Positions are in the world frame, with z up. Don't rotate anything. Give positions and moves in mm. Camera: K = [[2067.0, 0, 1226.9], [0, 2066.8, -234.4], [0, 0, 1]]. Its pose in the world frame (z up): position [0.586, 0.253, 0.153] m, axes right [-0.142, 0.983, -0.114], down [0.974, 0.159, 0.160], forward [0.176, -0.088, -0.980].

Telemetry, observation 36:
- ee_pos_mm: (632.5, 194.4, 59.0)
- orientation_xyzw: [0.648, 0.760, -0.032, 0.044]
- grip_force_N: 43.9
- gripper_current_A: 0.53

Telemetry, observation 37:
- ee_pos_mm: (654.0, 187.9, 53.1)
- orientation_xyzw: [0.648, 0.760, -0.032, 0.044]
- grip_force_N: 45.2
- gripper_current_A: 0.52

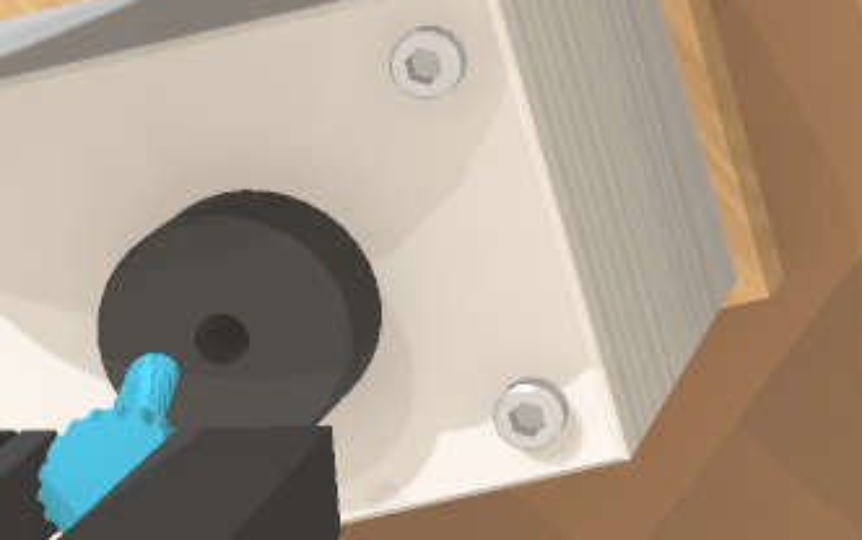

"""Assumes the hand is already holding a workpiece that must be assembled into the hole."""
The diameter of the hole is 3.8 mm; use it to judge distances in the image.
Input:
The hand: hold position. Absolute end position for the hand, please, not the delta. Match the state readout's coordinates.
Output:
(654.0, 187.9, 53.1)
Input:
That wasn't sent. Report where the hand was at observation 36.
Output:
(632.5, 194.4, 59.0)
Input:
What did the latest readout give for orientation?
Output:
[0.648, 0.760, -0.032, 0.044]
